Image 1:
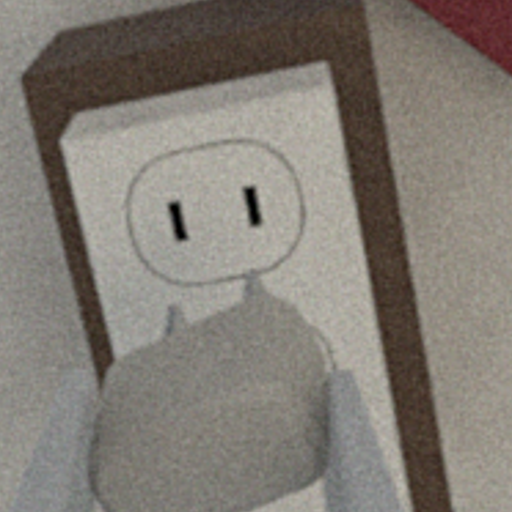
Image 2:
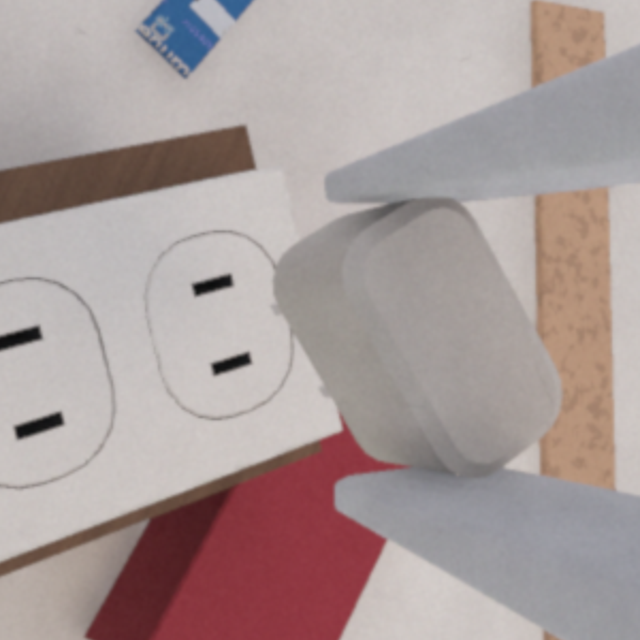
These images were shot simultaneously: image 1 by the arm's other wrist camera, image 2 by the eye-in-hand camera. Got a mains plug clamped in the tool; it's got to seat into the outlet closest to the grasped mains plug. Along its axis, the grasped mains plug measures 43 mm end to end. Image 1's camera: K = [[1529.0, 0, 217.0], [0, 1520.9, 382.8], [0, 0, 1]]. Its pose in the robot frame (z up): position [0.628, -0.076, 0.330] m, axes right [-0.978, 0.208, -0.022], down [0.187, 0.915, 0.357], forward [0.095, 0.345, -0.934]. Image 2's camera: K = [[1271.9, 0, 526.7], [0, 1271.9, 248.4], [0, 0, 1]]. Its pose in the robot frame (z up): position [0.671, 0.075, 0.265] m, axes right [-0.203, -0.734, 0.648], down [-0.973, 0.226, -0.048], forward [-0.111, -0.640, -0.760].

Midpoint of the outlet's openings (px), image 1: (215, 214)
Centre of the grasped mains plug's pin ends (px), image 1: (221, 303)
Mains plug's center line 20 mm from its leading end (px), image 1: (215, 374)
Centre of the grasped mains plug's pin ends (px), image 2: (315, 339)
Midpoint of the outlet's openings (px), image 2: (222, 324)
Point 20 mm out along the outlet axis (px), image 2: (287, 324)
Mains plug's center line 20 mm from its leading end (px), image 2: (374, 337)
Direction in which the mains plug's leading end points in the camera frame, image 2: [-0.50, 0.07, 0.86]
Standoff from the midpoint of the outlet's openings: 35 mm
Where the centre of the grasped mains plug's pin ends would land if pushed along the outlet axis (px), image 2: (196, 337)
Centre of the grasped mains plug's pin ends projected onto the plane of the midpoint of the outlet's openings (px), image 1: (225, 239)
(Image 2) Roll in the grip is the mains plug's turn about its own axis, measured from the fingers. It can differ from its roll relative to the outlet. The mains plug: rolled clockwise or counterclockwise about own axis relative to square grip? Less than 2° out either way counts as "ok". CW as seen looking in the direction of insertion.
Counterclockwise
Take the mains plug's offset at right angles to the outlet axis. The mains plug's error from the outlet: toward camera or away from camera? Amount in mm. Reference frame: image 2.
Toward camera, 4 mm.
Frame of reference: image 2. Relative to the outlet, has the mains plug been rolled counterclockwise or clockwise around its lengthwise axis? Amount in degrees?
16° counterclockwise
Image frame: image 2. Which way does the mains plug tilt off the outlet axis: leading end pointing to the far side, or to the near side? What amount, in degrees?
11° to the far side
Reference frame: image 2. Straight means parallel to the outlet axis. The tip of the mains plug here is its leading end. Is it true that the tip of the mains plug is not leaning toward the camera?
Yes
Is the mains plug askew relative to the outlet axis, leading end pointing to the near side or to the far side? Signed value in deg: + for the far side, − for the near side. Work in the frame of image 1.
-11
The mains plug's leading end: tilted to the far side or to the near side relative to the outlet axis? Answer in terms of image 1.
Near side
